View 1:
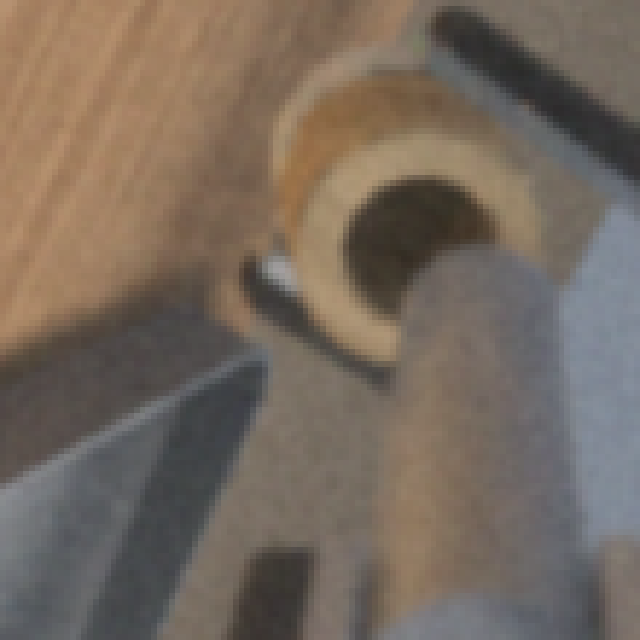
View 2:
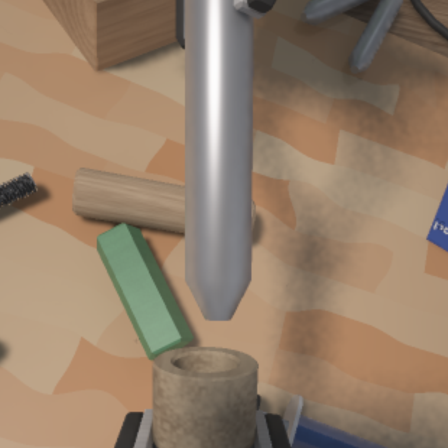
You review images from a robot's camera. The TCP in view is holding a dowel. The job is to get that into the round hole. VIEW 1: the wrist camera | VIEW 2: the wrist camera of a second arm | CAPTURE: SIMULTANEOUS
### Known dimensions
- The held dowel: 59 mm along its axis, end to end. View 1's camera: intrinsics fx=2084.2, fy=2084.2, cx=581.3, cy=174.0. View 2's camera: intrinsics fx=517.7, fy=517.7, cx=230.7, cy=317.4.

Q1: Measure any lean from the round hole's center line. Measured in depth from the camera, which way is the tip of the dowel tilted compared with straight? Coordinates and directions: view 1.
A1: Away from the camera
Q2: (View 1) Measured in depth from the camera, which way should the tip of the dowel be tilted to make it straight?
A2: Toward the camera
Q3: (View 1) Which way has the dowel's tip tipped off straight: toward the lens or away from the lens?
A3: Away from the lens, by 8°.
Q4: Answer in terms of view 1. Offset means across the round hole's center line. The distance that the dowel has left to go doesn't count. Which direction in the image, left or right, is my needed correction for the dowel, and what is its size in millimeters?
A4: Left, 3 mm
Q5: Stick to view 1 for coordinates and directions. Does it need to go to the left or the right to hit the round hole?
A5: left
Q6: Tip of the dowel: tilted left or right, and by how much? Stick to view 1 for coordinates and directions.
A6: Right by 7°
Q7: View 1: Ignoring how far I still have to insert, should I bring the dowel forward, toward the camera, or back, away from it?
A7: I should bring it forward.
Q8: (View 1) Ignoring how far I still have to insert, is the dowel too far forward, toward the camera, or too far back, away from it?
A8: It's too far back.
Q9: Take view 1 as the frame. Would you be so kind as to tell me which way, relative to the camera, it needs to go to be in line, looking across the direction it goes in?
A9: Toward the camera
